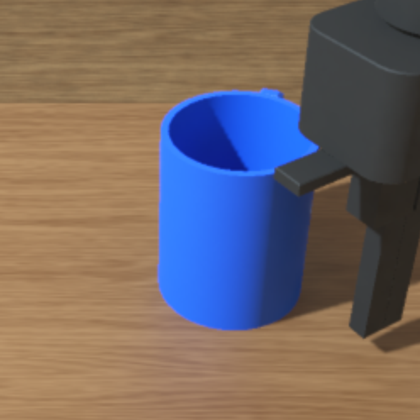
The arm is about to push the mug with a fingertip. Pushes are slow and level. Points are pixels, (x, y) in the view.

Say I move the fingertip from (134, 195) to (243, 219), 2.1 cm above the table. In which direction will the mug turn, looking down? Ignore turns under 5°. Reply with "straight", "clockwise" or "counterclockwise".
clockwise

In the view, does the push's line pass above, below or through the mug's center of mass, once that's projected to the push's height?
Above it

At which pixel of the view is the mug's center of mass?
(237, 213)
